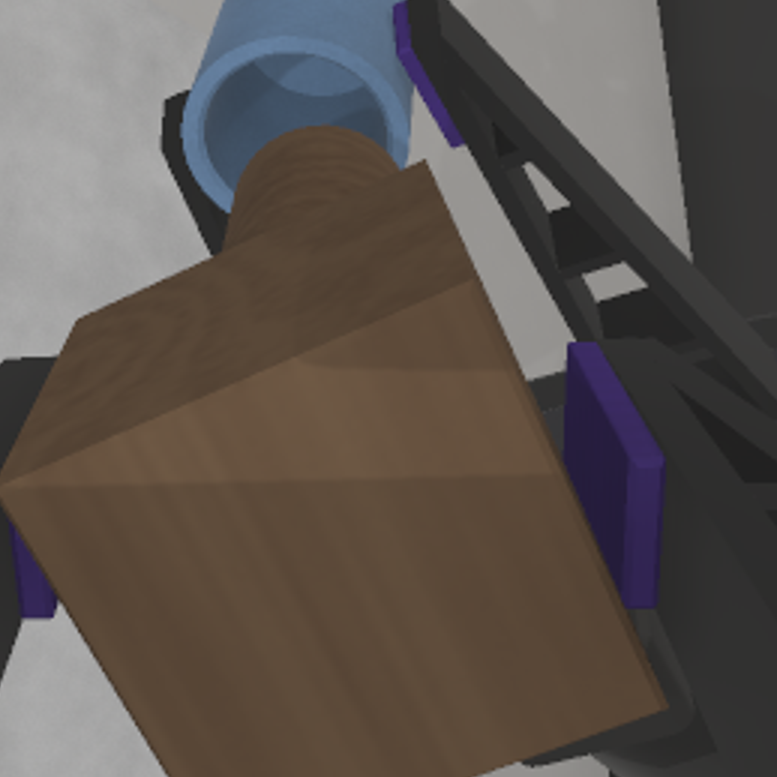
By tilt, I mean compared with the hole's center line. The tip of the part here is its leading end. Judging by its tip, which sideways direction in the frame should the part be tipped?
Right
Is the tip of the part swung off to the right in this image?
No.
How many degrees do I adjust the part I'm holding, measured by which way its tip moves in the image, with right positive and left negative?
3°
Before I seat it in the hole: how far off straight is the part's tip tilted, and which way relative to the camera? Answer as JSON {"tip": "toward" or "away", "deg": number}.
{"tip": "away", "deg": 19}
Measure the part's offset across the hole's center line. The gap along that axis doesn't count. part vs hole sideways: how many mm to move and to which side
5 mm, left
